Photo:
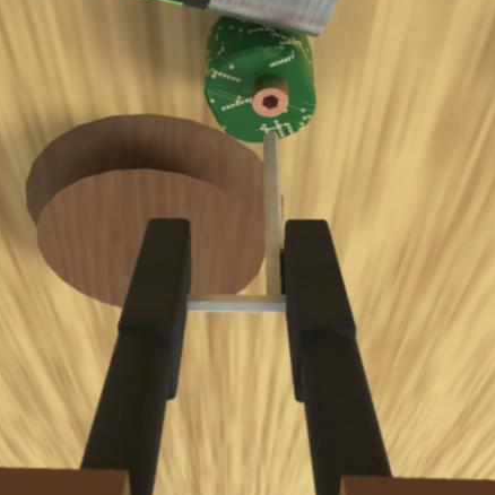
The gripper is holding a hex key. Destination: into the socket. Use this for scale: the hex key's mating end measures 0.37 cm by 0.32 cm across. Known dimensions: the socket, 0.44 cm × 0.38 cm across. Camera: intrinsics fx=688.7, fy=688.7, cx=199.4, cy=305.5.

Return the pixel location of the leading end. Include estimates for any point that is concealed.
(271, 136)
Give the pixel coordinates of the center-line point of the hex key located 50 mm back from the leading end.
(276, 309)
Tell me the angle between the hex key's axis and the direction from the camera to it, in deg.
40 deg
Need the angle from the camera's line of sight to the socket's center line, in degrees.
40 deg
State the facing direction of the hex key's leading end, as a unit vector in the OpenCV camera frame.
[0.04, -0.81, 0.59]
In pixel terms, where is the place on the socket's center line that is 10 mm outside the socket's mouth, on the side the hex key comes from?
(270, 131)
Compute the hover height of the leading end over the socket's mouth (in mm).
11.7 mm
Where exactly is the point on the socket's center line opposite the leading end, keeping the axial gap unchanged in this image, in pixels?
(271, 136)
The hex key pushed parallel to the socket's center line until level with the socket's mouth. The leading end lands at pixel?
(270, 102)
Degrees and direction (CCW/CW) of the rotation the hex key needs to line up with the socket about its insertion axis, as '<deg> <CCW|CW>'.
23 CCW
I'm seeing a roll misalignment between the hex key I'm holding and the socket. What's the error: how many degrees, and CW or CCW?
23° CW
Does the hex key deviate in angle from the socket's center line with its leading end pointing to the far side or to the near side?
Far side
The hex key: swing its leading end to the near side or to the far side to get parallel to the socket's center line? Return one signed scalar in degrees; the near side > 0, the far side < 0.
3
